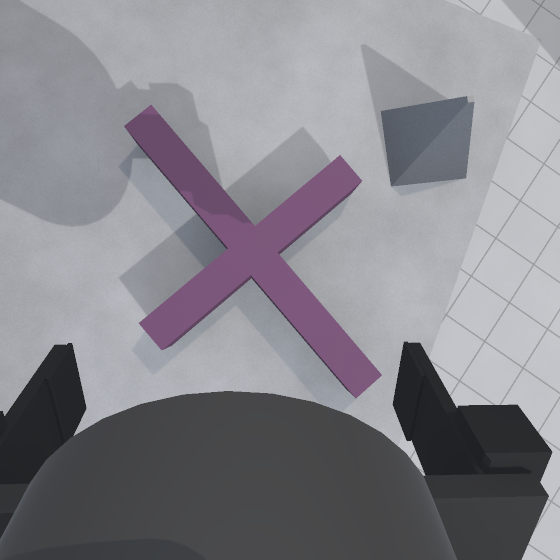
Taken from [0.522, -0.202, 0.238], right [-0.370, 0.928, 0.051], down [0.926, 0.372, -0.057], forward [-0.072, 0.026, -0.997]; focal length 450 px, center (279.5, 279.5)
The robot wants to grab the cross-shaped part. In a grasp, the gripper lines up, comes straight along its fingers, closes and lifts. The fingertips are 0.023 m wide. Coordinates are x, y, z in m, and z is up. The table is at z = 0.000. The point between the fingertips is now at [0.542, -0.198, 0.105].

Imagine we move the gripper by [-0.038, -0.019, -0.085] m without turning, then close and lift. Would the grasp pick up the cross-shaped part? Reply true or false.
false
